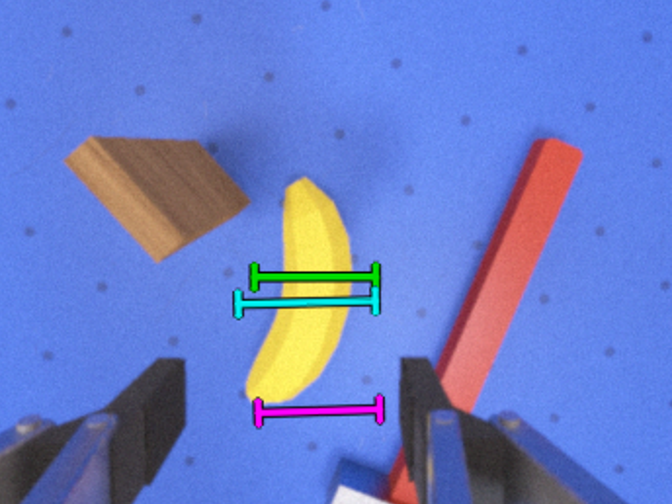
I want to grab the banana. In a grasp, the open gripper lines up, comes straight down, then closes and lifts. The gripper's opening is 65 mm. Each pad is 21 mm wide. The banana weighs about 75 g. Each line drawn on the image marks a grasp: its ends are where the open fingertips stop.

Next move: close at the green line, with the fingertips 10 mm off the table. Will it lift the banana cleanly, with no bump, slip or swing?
Yes
